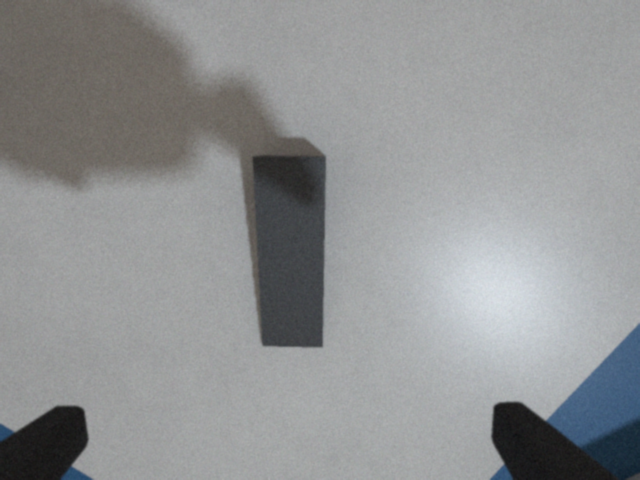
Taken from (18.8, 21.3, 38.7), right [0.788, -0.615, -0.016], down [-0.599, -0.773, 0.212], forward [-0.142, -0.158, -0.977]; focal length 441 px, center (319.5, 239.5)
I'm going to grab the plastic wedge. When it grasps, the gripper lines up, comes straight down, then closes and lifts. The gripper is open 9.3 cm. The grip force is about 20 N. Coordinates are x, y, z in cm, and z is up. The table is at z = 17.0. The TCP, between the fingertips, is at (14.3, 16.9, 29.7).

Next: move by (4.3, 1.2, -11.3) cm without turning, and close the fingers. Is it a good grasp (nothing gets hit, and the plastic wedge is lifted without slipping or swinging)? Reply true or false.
false

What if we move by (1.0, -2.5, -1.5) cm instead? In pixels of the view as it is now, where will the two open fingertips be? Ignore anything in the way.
(209, 435) and (555, 433)
